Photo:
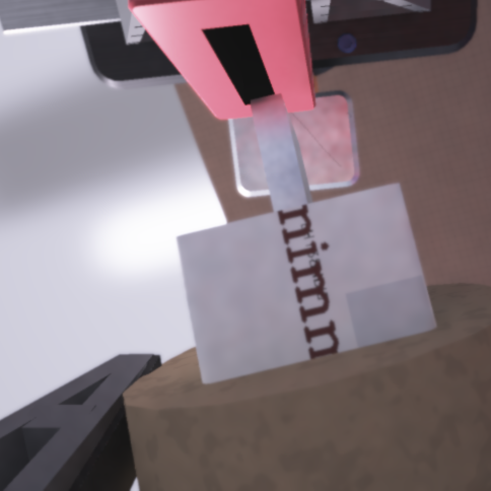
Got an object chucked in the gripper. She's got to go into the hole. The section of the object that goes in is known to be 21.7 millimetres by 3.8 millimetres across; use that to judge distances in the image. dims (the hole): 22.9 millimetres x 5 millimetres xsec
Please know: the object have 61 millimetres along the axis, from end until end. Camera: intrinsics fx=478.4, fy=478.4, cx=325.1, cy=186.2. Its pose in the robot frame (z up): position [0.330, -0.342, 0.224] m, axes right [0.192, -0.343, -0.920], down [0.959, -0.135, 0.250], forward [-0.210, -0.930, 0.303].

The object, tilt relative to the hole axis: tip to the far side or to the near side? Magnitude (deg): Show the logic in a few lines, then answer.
If it were straight, the object would be seen about 71° from end-on
It's seen about 73° from end-on
Its tail end leans 73 - 71 = 2° to the far side, so its tip points to the near side
So: near side, 2°

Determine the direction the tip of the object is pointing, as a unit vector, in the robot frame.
[-1.00, 0.08, 0.01]

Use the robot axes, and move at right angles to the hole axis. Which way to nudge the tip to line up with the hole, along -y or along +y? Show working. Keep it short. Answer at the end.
Move right ≈ -3.5 mm, along [0.09, -0.44, -0.90]
Move to the far side ≈ -4.9 mm, along [-0.04, -0.90, 0.43]
y: -3.5 × -0.44 + -4.9 × -0.9 = 6.0 mm
So: +y

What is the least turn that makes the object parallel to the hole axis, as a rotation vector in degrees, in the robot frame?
[0, -6, 5]

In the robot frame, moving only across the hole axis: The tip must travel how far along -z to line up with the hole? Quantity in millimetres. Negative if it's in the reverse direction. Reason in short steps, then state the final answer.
Move right ≈ -3.5 mm, along [0.09, -0.44, -0.90]
Move to the far side ≈ -4.9 mm, along [-0.04, -0.90, 0.43]
z: -3.5 × -0.9 + -4.9 × 0.43 = 1.0 mm
So: -1.0

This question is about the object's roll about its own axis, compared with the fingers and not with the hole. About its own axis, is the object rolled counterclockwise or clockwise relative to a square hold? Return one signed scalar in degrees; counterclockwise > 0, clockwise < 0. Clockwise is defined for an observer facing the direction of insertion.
-1

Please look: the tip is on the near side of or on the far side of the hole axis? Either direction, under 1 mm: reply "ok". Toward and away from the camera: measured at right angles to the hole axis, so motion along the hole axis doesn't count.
far side

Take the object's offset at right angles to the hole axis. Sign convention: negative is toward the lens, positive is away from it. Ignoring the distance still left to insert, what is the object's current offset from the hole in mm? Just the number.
4.9

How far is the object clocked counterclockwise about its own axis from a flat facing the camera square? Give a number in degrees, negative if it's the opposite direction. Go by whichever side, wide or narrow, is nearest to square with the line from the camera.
4

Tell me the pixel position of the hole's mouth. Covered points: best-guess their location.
(246, 72)

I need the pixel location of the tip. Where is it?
(277, 120)

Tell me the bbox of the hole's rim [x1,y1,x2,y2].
[200, 23, 278, 105]

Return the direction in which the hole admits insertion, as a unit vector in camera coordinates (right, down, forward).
[-0.10, -0.98, 0.18]

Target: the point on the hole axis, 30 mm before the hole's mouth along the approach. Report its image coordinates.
(265, 315)

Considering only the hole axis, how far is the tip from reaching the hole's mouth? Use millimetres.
5.0 mm

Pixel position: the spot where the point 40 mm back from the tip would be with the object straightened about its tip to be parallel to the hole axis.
(304, 437)

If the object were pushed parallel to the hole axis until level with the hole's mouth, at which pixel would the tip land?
(274, 85)
